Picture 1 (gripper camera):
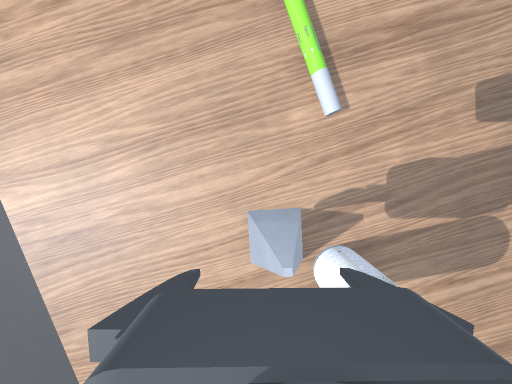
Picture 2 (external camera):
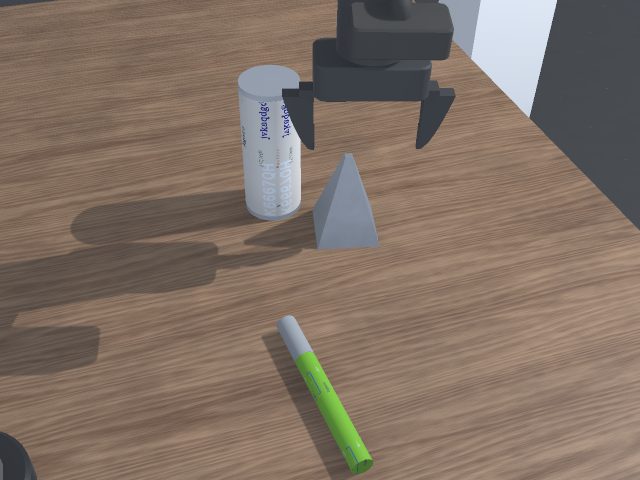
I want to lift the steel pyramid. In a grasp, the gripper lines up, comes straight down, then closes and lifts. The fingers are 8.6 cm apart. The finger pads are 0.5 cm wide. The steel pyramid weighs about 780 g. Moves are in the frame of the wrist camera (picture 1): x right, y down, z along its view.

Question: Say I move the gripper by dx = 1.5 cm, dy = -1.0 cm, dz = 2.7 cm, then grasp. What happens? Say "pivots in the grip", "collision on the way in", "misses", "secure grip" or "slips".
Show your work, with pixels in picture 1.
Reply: Open fingertips: (230, 244) and (345, 243)
Their height above the table: 6.7 cm
Way in: clear.
Between the pads: nothing. They close 0.4 cm to the side of it.
Answer: misses
